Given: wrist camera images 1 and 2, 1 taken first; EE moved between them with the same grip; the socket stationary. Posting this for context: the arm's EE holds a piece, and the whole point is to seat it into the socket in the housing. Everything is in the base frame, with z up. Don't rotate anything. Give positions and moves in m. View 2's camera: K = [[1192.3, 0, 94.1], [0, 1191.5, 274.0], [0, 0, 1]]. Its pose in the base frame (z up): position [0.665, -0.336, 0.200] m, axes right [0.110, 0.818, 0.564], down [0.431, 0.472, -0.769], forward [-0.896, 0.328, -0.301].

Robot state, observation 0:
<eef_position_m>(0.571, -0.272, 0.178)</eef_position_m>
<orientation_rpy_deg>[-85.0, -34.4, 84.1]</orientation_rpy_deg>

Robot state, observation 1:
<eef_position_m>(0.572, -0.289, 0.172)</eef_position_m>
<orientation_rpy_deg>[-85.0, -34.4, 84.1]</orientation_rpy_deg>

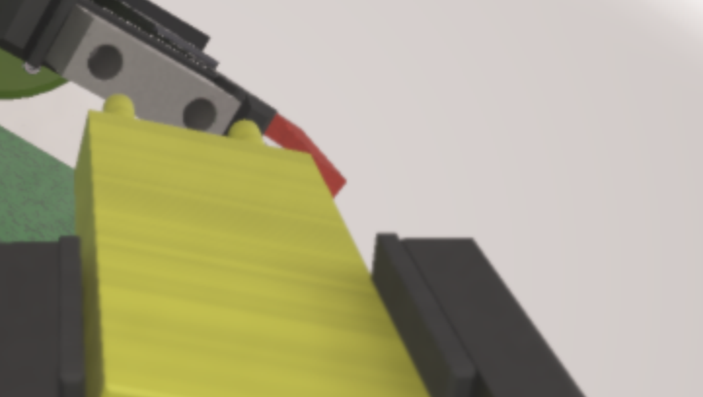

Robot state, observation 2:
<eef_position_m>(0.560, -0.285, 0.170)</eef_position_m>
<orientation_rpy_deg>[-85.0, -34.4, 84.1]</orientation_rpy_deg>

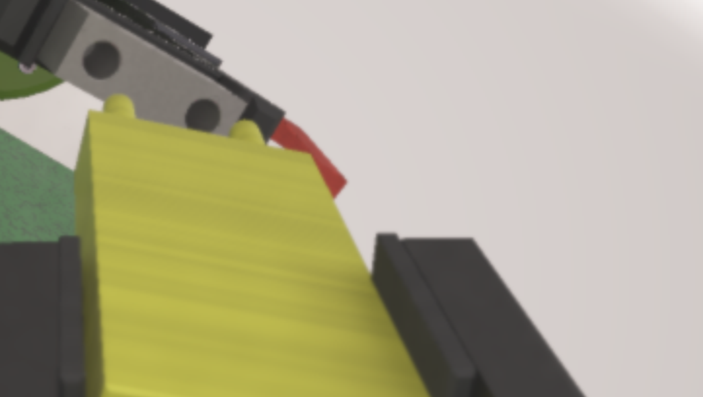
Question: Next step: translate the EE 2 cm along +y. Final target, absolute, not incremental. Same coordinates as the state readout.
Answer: (0.560, -0.265, 0.170)

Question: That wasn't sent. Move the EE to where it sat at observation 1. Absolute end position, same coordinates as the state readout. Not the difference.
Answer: (0.572, -0.289, 0.172)

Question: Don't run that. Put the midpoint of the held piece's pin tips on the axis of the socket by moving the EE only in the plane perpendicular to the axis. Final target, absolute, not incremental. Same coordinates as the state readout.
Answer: (0.560, -0.287, 0.171)
